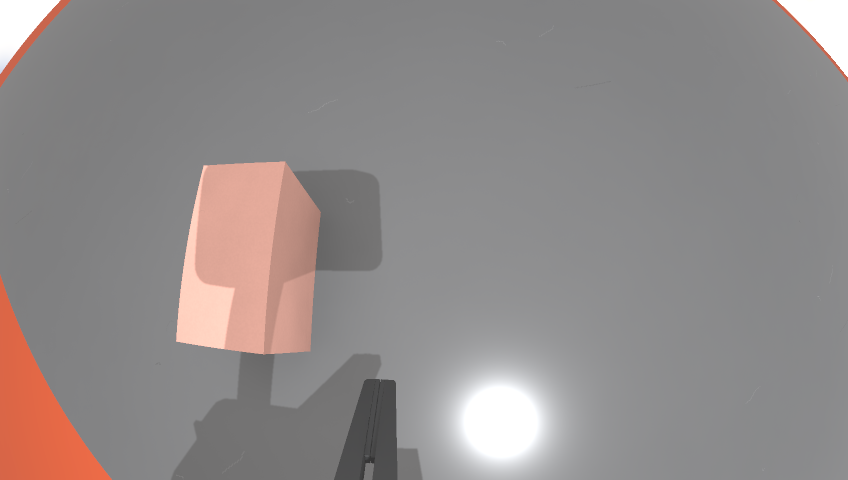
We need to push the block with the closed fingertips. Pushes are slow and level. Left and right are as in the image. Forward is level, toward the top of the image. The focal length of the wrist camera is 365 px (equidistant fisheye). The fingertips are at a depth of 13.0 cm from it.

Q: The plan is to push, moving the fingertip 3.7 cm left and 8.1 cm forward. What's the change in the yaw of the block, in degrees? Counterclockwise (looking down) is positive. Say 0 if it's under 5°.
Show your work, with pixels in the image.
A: The push goes from (380, 382) to (301, 183).
In the image, it goes mostly up.
The center of mass is at (256, 266).
The push's line passes right of the center of mass.
Pushing up, right of the center of mass, turns it counterclockwise.
Answer: 14
